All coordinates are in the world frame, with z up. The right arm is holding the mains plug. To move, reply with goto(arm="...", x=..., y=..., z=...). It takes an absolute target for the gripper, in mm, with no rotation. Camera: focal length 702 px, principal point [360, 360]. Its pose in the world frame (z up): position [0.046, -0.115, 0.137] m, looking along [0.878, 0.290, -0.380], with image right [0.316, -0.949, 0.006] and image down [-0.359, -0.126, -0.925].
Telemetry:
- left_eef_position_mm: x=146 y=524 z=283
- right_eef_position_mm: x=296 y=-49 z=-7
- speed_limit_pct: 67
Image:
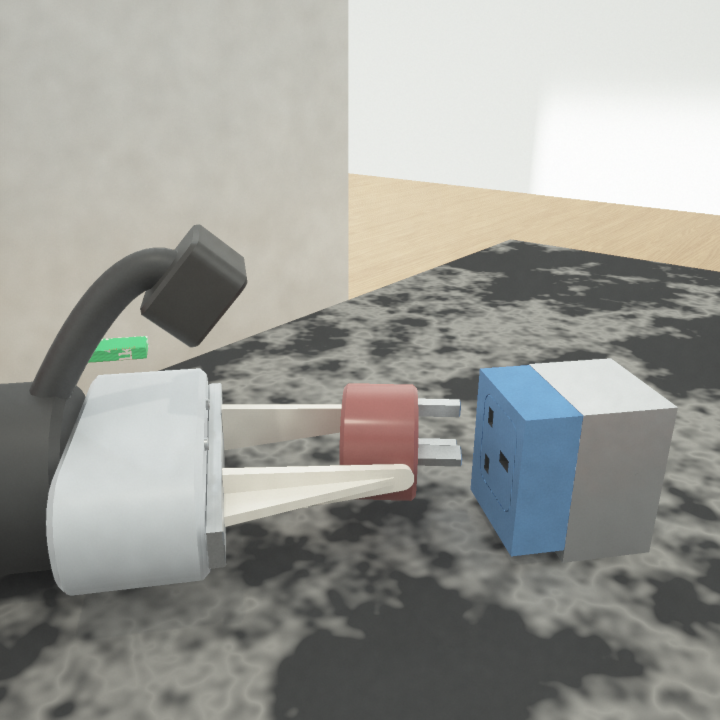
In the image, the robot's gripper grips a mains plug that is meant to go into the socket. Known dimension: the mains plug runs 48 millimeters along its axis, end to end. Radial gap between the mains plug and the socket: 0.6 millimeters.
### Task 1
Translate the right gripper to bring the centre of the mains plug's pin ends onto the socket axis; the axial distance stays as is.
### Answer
goto(arm="right", x=288, y=-54, z=-7)
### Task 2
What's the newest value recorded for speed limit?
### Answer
67%
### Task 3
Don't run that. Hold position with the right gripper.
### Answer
goto(arm="right", x=296, y=-49, z=-7)
